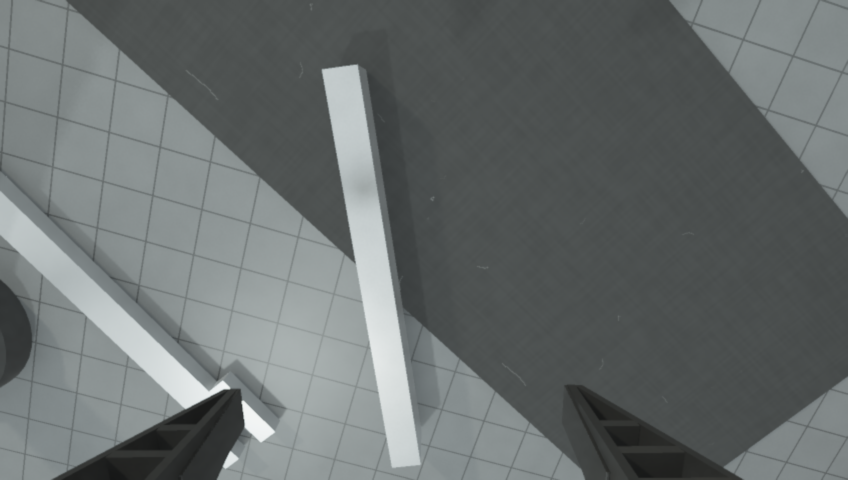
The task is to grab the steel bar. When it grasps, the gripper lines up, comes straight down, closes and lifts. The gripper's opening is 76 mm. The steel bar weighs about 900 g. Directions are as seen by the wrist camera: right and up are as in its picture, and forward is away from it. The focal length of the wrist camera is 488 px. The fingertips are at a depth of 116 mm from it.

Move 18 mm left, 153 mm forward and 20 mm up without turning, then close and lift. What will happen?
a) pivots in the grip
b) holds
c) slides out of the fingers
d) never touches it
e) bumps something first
b
